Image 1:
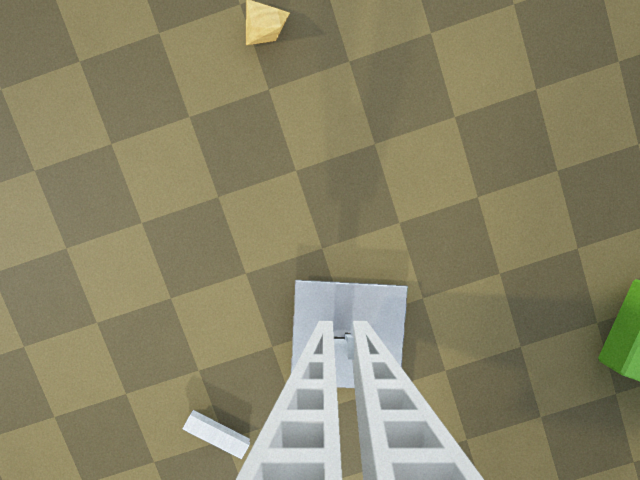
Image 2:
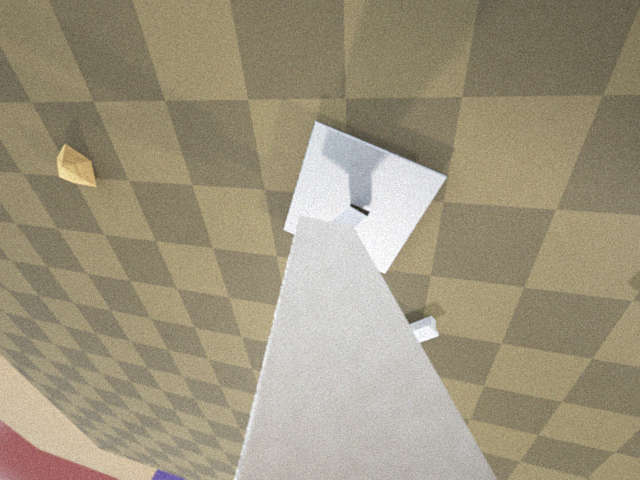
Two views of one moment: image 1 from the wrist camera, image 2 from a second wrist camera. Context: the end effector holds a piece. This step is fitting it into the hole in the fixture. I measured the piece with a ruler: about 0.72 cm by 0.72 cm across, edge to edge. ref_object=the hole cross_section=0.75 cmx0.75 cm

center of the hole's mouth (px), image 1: [341, 341]
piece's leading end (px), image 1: [341, 343]
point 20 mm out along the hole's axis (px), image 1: [343, 360]
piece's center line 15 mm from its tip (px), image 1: [342, 345]
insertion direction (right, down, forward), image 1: [0.00, -0.12, 0.99]
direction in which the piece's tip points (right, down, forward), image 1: [0.02, 0.18, 0.98]
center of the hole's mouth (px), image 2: [356, 215]
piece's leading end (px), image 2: [355, 219]
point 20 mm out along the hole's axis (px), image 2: [345, 247]
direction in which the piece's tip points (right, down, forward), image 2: [0.54, -0.45, 0.71]
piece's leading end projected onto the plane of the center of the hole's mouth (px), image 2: [356, 215]
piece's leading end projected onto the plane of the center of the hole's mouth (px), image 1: [340, 341]

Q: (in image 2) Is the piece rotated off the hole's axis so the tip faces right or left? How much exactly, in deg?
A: 17° right

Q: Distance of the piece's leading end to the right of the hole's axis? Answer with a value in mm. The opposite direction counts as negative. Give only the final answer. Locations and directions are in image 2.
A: 0.0

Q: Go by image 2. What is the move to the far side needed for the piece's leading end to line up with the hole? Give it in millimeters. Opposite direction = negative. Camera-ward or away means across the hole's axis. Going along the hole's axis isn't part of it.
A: -0.1
